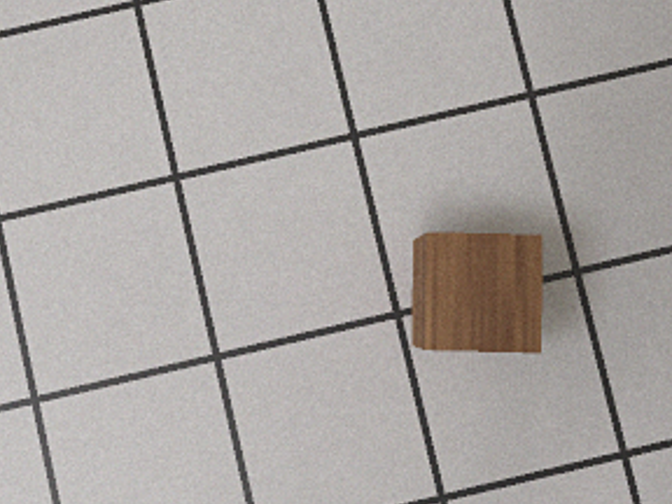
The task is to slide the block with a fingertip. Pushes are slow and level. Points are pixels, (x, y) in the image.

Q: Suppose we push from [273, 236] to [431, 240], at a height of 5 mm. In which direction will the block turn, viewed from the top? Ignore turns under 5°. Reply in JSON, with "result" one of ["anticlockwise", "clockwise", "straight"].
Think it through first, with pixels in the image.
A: In the image, it goes mostly right.
The center of mass is at [473, 293]. Projected to the push's height, it's at [467, 293].
The push's line passes above the center of mass.
Pushing right, above the center of mass, turns it clockwise.
Answer: {"result": "clockwise"}
